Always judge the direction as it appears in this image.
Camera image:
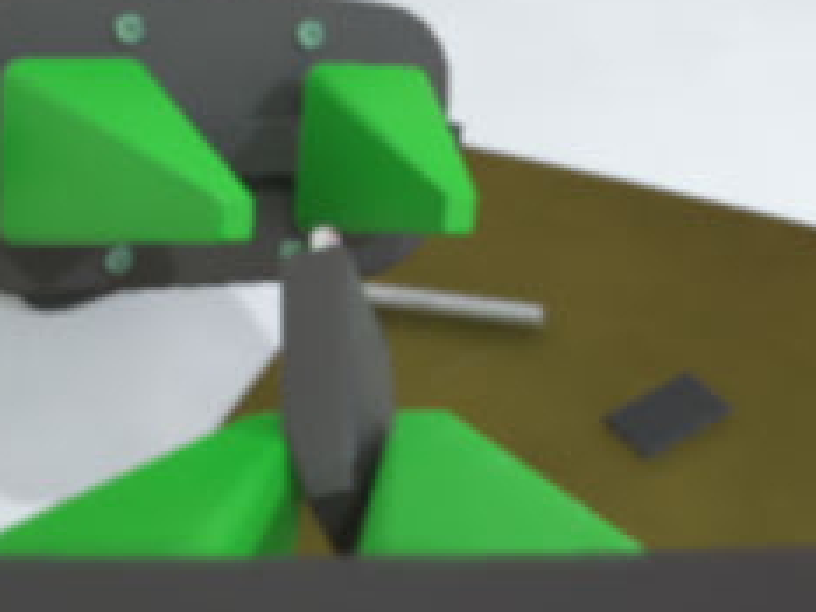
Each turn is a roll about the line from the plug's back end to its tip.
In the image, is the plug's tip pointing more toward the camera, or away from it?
Away

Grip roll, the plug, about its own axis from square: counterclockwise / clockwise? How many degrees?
Counterclockwise, 13°
